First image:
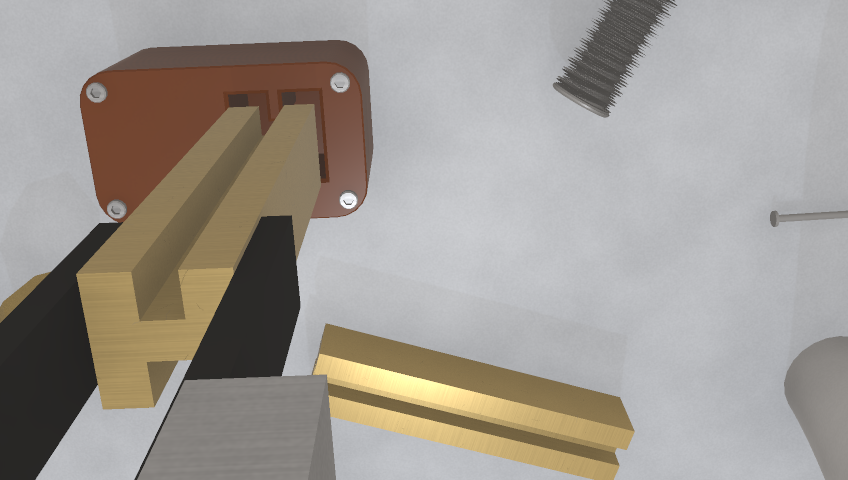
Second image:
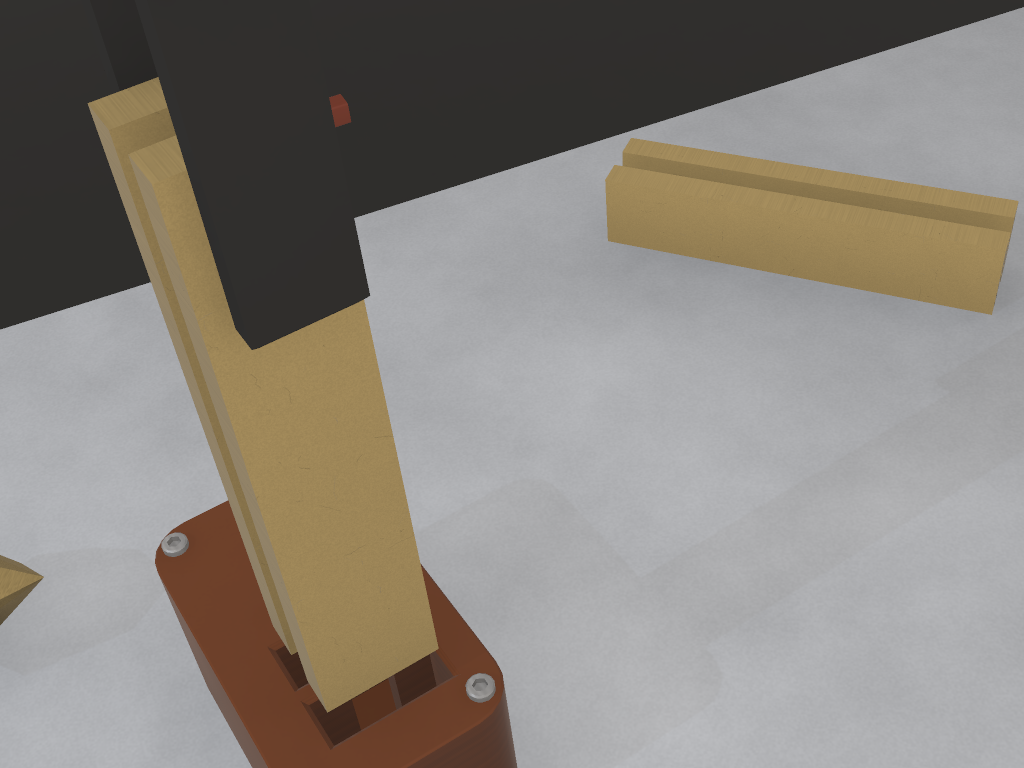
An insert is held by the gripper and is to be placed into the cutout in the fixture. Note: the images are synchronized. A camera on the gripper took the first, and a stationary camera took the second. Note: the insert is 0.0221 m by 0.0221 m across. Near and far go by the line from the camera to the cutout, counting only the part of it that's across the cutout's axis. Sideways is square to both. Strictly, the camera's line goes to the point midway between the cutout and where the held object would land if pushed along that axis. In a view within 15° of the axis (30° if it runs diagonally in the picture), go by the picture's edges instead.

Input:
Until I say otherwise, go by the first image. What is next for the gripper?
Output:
It's lined up and straight, so push it straight in.
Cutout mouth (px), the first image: (277, 138)
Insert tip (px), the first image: (275, 147)
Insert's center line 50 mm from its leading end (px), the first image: (240, 208)
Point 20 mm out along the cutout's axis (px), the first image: (265, 157)
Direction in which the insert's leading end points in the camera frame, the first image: [-0.01, -0.36, 0.93]
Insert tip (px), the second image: (354, 637)
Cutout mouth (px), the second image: (362, 660)
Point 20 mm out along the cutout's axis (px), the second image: (343, 593)
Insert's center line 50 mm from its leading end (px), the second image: (299, 444)
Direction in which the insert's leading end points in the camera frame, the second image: [0.09, 0.72, 0.69]
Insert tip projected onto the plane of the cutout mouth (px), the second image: (362, 663)
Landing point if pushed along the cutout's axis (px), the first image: (280, 139)
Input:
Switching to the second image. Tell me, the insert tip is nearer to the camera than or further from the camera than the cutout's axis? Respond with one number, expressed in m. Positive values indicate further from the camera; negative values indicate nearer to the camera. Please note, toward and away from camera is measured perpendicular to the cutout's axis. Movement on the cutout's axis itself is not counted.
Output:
-0.0008
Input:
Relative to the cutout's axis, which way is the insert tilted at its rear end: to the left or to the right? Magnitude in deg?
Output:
0 degrees
